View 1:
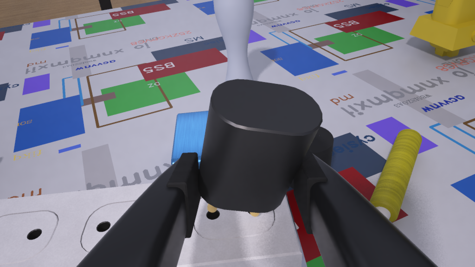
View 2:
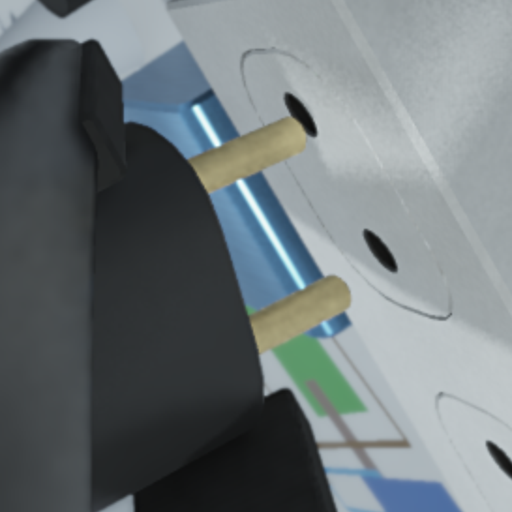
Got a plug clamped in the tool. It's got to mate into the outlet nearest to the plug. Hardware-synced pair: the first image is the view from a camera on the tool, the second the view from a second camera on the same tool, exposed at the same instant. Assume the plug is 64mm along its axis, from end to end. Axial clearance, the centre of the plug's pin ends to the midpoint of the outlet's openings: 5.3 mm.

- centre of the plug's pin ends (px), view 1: [233, 210]
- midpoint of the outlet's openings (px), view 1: [233, 212]
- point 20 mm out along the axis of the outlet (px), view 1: [230, 179]
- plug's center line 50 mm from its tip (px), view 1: [257, 135]
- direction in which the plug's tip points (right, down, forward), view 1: [-0.18, 0.67, 0.72]
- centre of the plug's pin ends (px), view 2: [319, 212]
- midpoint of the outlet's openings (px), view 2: [340, 183]
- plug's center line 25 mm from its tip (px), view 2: [136, 299]
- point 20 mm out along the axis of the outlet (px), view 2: [202, 280]
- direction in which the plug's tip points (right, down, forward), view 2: [0.84, -0.34, 0.43]
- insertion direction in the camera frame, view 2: [0.82, -0.54, 0.18]
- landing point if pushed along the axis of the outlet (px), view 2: [355, 187]
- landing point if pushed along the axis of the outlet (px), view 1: [234, 218]
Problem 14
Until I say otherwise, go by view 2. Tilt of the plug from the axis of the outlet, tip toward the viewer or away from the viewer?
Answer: away
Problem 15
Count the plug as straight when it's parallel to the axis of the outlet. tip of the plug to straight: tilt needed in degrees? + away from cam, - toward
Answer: -17°
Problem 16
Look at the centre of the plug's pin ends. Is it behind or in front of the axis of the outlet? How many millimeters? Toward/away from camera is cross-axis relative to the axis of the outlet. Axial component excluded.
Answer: in front, 4 mm
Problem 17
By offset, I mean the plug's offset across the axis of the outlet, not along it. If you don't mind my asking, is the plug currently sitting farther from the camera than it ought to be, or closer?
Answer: closer
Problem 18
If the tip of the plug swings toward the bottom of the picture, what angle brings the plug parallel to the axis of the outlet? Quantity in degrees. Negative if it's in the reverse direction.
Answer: -8
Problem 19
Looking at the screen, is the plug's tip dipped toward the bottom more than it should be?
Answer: Yes
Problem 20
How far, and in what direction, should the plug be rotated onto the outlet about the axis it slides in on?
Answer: 5 degrees counterclockwise
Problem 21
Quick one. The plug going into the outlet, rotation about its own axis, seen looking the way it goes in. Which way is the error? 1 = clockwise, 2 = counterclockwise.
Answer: 1
